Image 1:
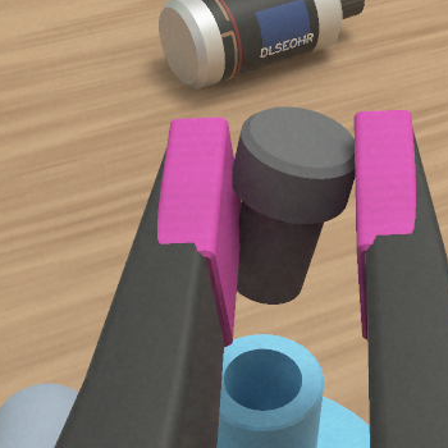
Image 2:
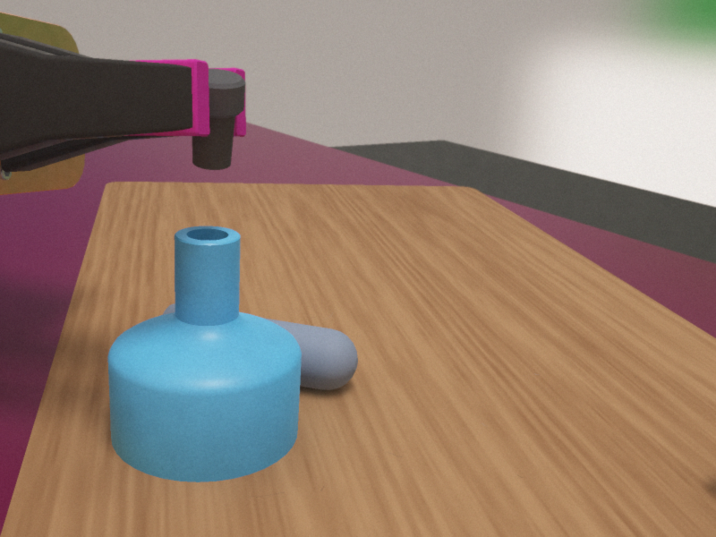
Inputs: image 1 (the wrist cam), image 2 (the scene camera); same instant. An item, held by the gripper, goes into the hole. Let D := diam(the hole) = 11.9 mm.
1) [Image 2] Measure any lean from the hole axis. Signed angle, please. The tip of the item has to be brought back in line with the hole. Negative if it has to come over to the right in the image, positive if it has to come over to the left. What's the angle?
-2°
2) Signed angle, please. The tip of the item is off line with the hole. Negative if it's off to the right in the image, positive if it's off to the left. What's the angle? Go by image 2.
2°
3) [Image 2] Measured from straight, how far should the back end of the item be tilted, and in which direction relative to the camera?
11°, away from the camera
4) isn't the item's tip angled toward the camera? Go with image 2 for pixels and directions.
no
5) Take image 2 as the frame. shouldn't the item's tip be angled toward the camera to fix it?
yes
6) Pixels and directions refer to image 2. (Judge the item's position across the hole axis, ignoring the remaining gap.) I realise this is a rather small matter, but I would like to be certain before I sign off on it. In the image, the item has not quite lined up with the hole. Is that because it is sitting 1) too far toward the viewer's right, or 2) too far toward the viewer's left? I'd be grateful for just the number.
1
